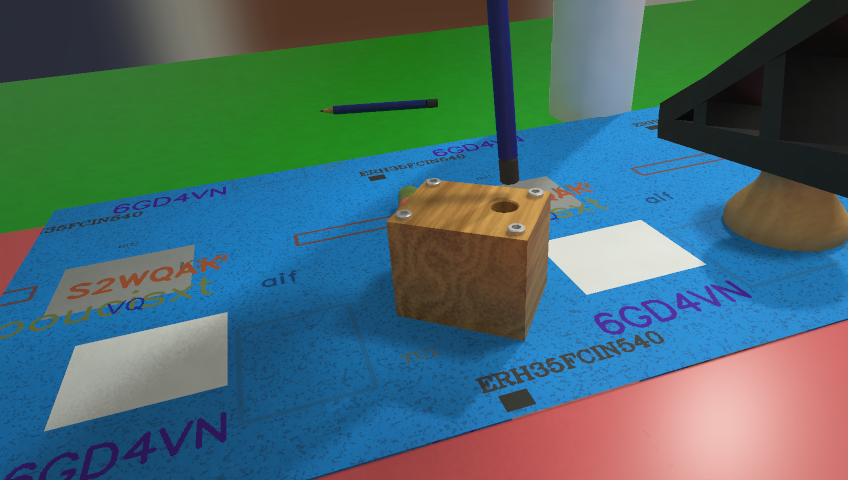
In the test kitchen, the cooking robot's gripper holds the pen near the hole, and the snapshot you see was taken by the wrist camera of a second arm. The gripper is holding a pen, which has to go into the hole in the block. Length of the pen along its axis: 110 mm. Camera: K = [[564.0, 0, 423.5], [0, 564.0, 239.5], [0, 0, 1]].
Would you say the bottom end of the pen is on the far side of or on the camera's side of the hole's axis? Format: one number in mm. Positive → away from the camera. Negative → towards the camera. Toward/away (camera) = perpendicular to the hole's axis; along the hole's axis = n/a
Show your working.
Leading end at (509, 182), hole at (504, 206)
Gap along the axis ≈ 5.9 mm
Pushed straight in, it lands at (509, 195)
Its miss has a component of 10.6 px away from the camera
Scale that way ≈ 1.04 px/mm
Offset = 10.6 / 1.04 = 10.2 mm
Answer: 10.2
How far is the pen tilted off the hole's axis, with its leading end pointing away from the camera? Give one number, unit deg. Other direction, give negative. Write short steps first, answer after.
If it were straight, the pen would be seen about 66° from end-on
It's seen about 74° from end-on
Its tail end leans 74 - 66 = 8° away from the camera, so its leading end points towards the camera
Answer: -8
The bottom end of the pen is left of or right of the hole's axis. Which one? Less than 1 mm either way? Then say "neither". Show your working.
Leading end at (509, 182), hole at (504, 206)
Gap along the axis ≈ 5.9 mm
Pushed straight in, it lands at (509, 195)
Its miss has a component of 5.4 px right
Scale that way ≈ 2.42 px/mm
Offset = 5.4 / 2.42 = 2.2 mm
Answer: Right
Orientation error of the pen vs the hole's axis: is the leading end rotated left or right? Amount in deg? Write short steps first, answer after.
Leading end at (509, 182)
50 mm back along its center line: (501, 58)
If it were straight, that would be at (510, 60)
The difference has a component of 9.8 px left
At about 2.64 px/mm, that's 9.8 / 2.64 = 3.7 mm
Its tail end leans asin(3.7 / 50) = 4° that way, so its leading end points right
Answer: Right, 4°
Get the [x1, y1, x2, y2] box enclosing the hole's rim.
[490, 200, 517, 212]
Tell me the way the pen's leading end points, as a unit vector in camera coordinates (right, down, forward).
[0.12, 0.93, 0.35]
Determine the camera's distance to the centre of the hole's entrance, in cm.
23.4 cm
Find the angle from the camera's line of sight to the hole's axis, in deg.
64°
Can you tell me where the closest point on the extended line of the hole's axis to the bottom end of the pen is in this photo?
(504, 193)
